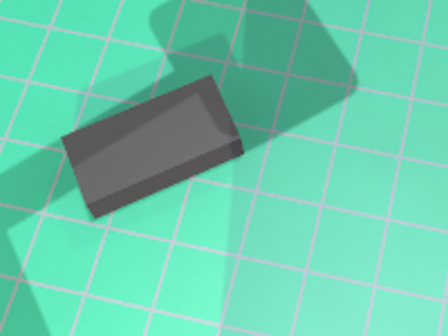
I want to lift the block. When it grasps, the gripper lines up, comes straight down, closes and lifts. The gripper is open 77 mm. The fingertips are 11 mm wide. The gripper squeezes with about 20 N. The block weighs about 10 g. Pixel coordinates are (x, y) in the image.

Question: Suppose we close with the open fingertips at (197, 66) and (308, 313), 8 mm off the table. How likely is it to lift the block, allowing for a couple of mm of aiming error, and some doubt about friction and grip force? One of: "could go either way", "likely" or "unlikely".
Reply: unlikely
